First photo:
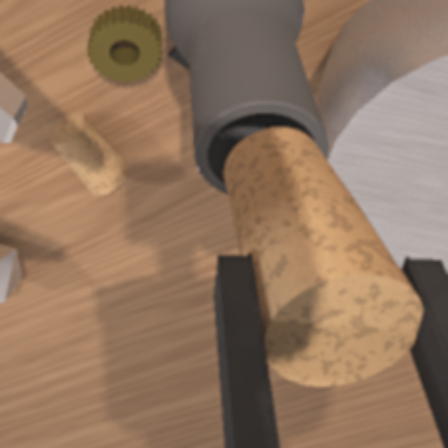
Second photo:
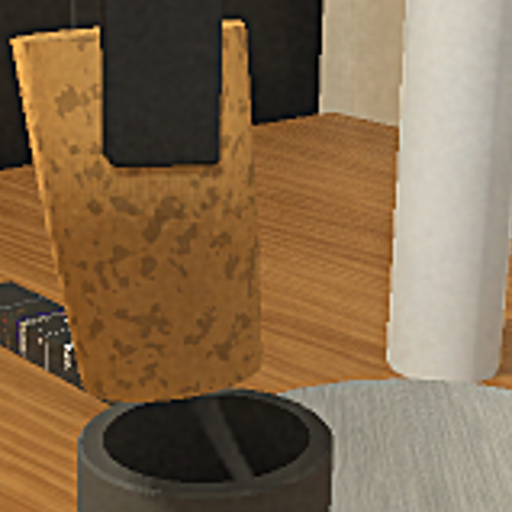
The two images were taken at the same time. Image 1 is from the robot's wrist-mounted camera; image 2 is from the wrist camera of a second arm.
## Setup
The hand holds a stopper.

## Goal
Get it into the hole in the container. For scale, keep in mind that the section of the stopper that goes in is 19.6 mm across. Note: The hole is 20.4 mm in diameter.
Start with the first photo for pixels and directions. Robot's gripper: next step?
Tilt the stopper's back end 8° left and 4° away from the camera, pivoting on its tip. Move the stopper 1.5 mm left and 3.0 mm away from the camera. Then guide it straight in.
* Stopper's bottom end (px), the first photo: (272, 168)
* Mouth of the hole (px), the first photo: (261, 154)
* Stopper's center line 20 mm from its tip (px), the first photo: (310, 254)
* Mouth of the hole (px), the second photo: (208, 435)
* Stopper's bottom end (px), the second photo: (173, 371)
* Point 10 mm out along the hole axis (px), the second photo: (209, 343)
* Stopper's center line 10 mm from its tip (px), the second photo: (161, 273)
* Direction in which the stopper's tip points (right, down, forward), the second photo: [0.06, 0.96, 0.26]
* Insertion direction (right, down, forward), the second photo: [-0.08, 0.94, 0.32]
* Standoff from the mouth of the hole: 6.9 mm
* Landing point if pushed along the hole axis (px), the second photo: (173, 435)
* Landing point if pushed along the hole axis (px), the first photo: (266, 141)
